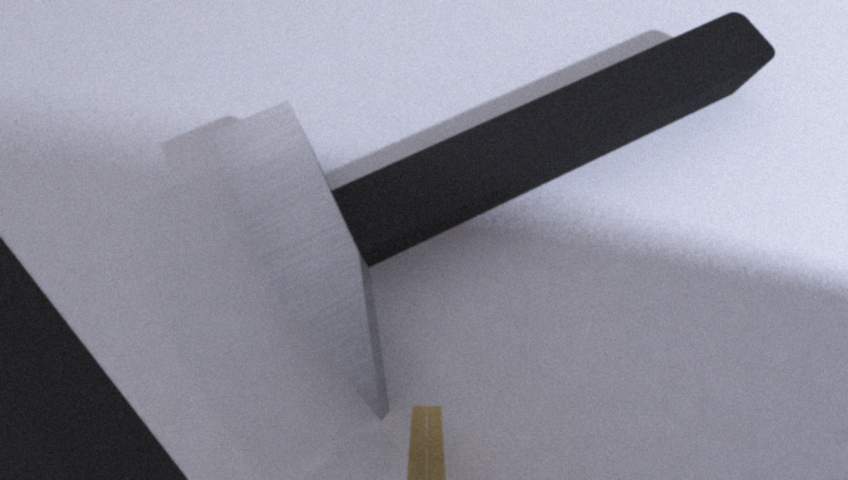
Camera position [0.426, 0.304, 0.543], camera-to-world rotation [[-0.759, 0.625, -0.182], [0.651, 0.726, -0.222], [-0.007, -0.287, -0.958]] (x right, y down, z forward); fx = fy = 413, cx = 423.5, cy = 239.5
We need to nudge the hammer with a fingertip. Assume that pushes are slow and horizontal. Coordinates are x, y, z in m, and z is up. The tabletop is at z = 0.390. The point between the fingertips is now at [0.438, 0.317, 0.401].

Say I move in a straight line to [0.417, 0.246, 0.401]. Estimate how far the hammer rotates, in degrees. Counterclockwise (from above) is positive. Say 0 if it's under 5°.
0
